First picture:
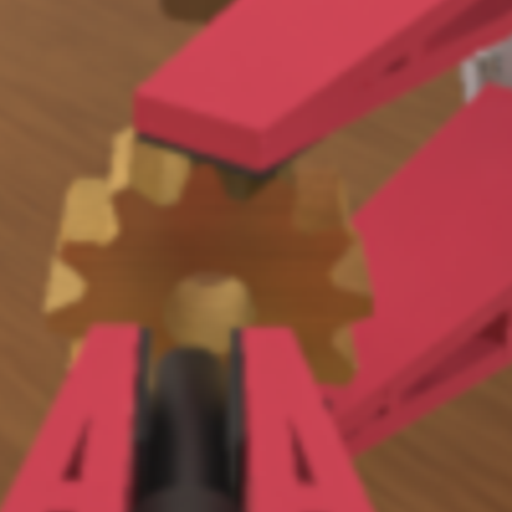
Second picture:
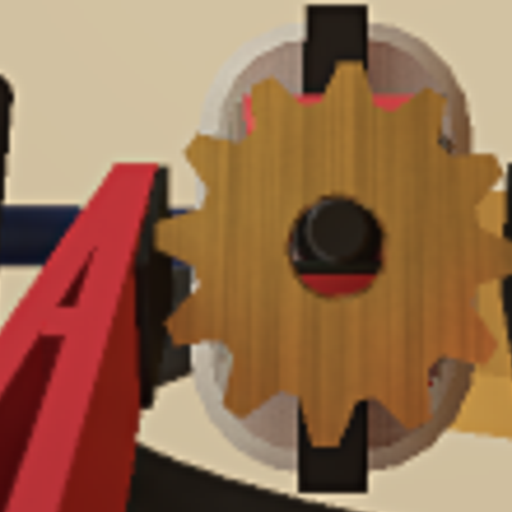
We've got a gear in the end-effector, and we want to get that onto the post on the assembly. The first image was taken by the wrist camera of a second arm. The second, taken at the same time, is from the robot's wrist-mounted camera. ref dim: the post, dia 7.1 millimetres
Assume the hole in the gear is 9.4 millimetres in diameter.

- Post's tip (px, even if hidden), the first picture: (190, 373)
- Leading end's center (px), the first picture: (209, 314)
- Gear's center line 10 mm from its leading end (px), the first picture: (208, 264)
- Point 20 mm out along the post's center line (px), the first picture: (191, 267)
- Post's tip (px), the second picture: (338, 229)
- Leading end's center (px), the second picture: (338, 247)
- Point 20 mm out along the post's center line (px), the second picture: (338, 226)
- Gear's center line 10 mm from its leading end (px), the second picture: (338, 246)
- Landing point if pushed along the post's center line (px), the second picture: (338, 246)
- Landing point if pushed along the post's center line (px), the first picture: (209, 374)

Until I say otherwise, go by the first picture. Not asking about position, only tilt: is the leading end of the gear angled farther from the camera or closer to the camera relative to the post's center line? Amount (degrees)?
0°
